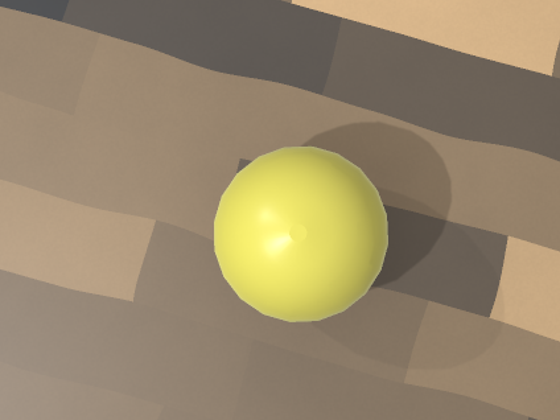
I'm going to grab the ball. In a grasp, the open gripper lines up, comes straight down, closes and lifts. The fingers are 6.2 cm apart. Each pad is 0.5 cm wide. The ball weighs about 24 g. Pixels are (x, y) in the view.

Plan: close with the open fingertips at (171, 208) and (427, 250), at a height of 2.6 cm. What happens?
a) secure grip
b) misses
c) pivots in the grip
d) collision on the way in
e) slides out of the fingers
a
